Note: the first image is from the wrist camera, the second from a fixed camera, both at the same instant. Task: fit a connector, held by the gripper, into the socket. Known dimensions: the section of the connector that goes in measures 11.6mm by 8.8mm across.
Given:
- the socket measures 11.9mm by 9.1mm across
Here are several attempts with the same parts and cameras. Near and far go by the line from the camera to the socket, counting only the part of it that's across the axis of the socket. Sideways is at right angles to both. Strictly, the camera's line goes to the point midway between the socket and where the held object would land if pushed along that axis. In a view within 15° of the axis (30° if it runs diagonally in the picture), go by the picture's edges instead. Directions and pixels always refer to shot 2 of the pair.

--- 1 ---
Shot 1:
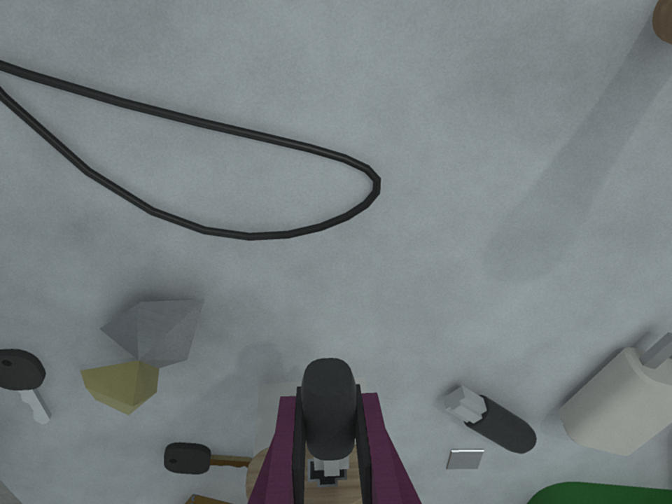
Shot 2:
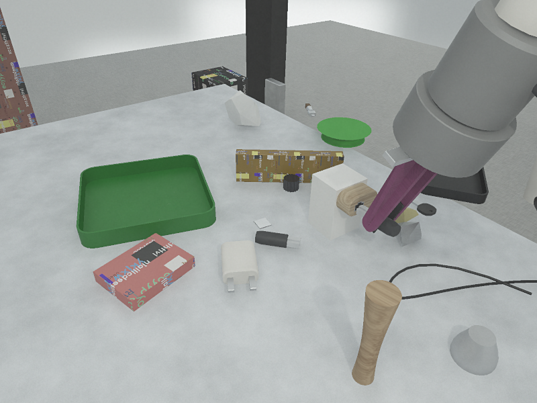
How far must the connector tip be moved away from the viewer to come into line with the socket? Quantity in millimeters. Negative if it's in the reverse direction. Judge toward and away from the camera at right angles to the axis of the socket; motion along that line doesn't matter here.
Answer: 0.7
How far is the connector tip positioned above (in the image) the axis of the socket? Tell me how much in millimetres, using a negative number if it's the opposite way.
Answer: -2.0
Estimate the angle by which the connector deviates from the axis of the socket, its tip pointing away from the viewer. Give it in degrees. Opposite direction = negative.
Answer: 6
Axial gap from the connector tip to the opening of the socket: 3.6 mm

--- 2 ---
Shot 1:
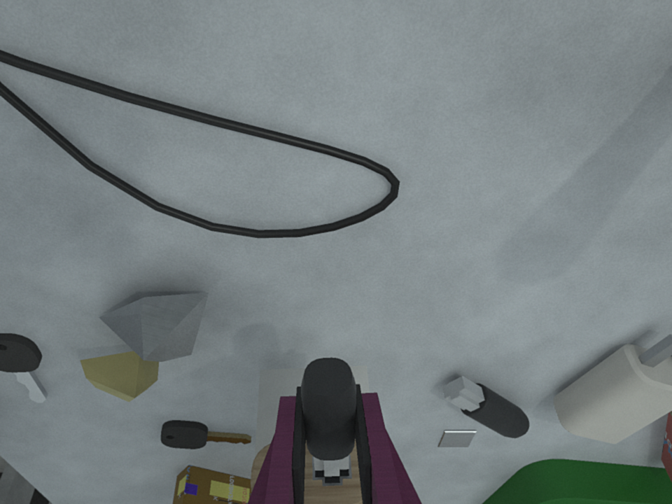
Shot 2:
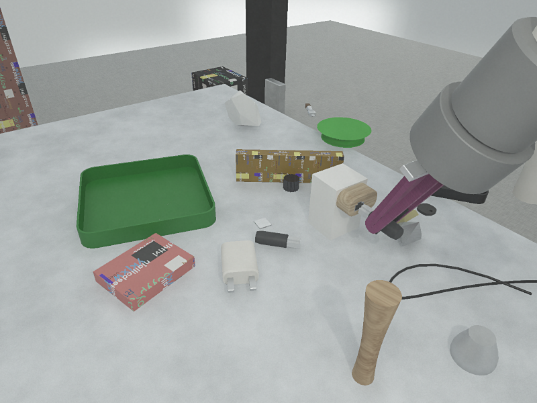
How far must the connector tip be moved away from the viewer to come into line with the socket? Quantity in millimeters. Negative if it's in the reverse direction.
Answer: -0.1
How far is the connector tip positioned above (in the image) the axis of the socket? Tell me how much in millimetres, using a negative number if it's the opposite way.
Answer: 0.0
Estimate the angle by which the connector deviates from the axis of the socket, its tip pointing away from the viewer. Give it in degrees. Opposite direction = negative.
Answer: 0
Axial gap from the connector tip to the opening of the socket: 4.9 mm

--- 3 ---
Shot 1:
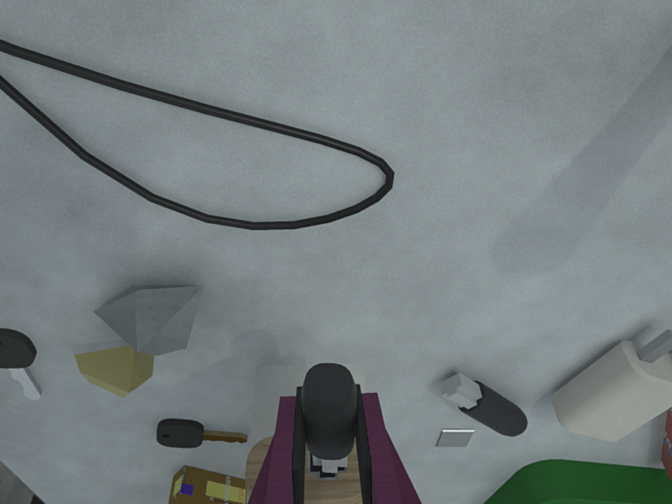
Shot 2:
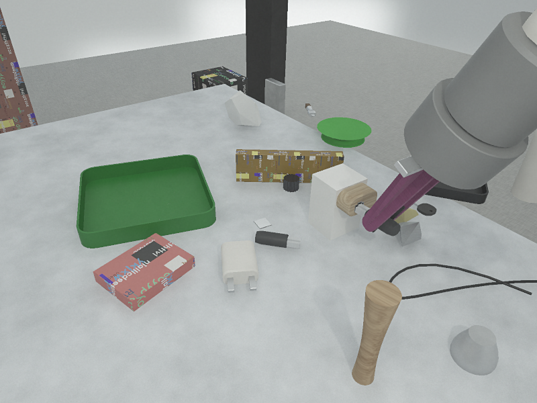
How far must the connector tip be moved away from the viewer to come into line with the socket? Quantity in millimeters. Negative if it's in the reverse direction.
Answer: 0.4
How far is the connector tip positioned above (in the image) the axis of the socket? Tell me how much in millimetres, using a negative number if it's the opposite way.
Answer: -1.7
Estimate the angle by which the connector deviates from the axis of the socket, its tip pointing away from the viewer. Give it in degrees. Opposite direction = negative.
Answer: 3
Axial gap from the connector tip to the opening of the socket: 1.5 mm

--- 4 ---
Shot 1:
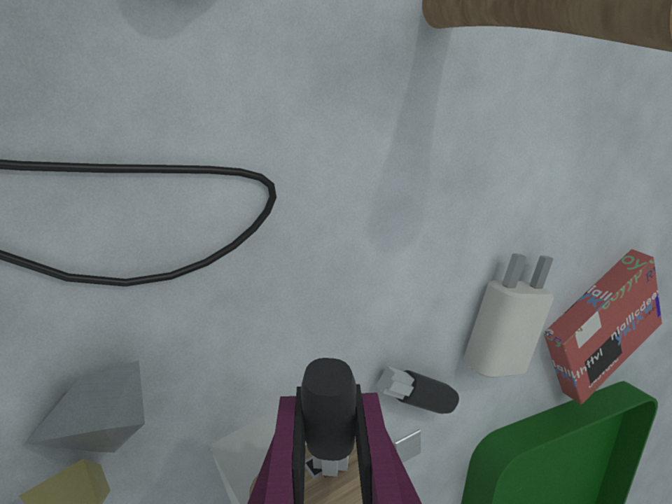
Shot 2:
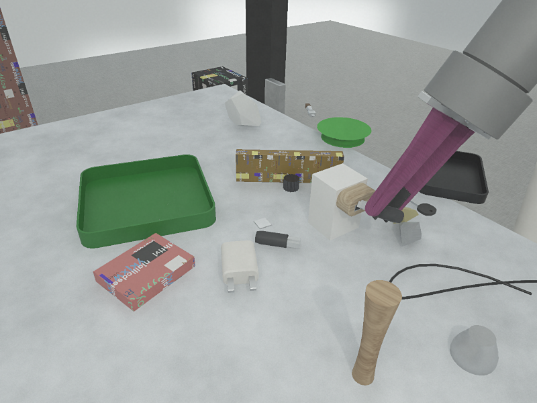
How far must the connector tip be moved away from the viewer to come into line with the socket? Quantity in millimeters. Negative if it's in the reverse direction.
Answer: 3.5
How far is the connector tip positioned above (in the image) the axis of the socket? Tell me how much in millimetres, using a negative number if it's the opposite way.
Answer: 2.3
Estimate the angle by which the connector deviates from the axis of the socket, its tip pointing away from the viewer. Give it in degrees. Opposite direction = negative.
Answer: 11
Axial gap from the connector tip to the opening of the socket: 3.1 mm

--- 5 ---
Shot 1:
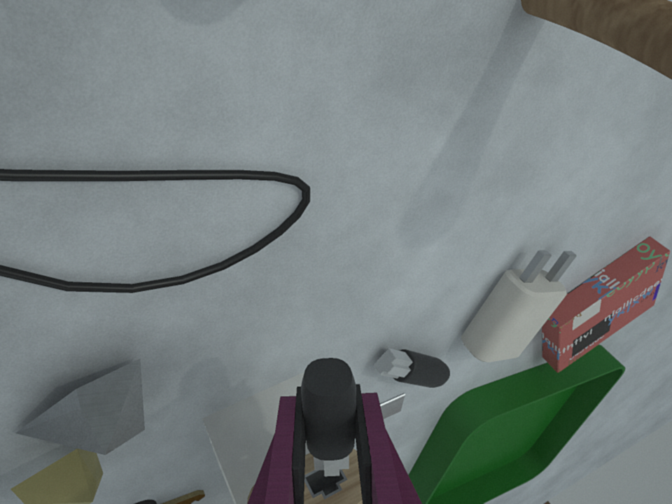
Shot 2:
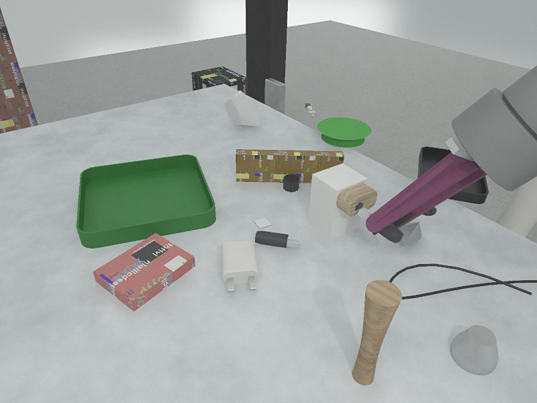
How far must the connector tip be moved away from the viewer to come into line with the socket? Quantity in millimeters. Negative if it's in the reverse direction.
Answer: 1.7
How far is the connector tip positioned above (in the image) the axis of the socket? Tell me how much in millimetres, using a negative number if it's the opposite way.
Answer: -3.4
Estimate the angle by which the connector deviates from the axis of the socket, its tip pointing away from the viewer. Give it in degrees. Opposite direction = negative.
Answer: 0
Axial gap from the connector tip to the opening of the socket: 7.6 mm

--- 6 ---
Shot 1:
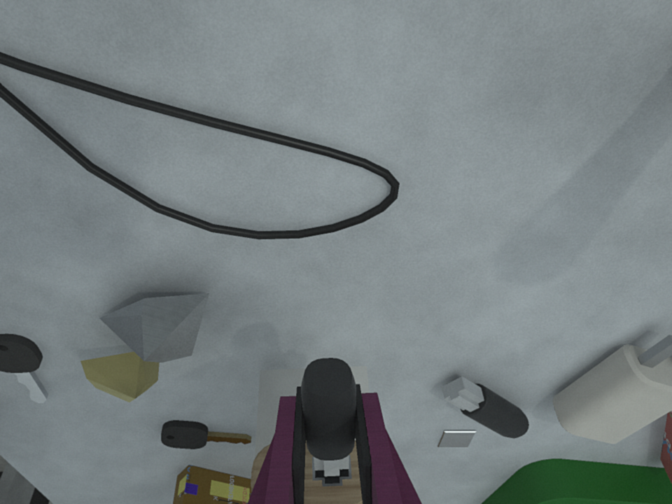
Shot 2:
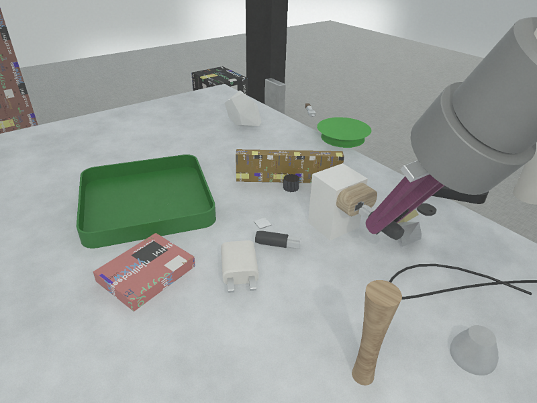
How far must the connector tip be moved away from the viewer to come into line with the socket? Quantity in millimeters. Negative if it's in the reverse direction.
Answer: 0.0
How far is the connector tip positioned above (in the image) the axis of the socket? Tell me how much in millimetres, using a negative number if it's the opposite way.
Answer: 0.0
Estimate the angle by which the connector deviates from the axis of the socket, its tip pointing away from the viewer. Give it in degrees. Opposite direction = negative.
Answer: 0
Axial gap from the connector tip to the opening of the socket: 5.6 mm
